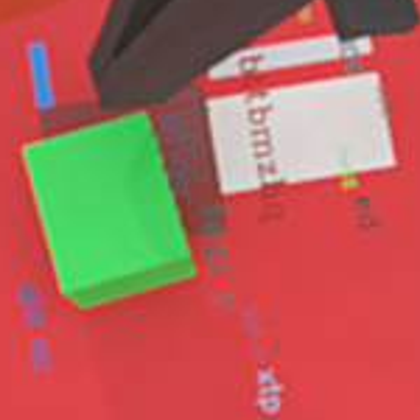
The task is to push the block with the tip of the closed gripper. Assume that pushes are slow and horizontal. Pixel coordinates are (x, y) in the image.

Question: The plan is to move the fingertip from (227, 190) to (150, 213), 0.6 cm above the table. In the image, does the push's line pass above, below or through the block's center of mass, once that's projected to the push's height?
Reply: Through it

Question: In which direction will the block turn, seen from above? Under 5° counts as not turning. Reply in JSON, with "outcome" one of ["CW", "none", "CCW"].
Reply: {"outcome": "none"}
